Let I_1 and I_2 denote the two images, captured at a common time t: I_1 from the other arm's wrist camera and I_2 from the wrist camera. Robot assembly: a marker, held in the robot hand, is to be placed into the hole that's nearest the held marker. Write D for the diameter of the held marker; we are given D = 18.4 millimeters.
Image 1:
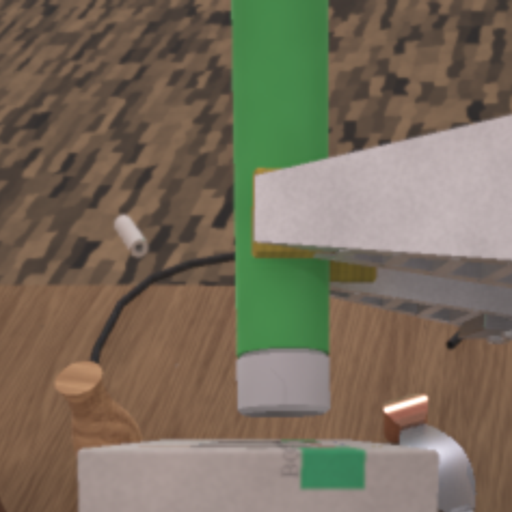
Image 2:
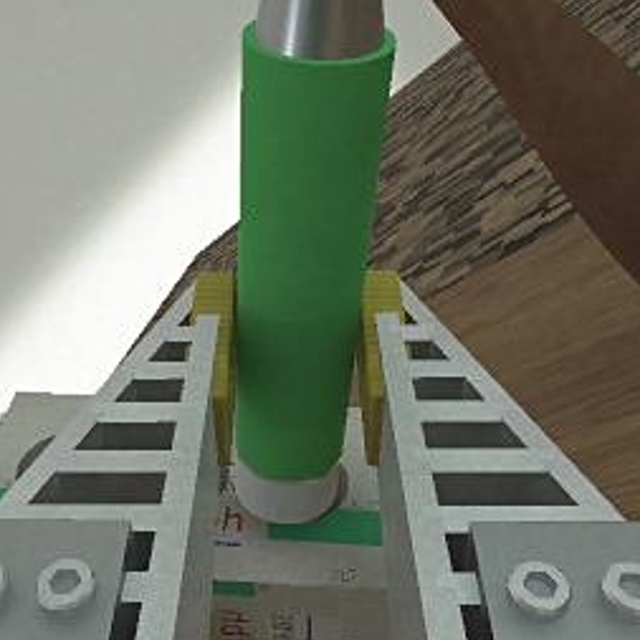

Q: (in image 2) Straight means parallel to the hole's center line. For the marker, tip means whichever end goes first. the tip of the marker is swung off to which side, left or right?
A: left

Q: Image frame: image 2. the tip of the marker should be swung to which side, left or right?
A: right

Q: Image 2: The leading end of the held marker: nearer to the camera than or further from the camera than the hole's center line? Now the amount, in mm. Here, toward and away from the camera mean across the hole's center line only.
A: 6 mm nearer

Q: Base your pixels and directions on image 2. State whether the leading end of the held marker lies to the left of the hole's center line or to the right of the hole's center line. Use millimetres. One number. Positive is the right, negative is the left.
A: -2

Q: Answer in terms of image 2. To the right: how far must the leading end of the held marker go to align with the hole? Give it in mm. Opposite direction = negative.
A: +2

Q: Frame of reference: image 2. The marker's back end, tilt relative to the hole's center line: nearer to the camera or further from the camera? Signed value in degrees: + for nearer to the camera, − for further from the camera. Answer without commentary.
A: -1
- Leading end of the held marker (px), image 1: (283, 414)
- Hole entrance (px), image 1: (253, 441)
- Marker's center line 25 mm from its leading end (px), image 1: (282, 286)
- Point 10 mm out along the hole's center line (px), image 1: (253, 391)
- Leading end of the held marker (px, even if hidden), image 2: (285, 486)
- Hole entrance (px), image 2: (298, 481)
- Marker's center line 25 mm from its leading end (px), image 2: (293, 381)
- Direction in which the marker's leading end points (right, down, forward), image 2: [-0.03, 0.79, 0.62]
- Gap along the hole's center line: 5 mm
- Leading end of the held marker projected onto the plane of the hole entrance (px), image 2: (286, 505)
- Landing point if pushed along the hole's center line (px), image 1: (283, 441)

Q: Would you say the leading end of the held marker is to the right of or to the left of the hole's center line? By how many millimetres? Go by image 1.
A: 6 mm right

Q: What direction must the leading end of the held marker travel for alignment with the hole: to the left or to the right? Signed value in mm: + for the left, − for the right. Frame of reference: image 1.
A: +6
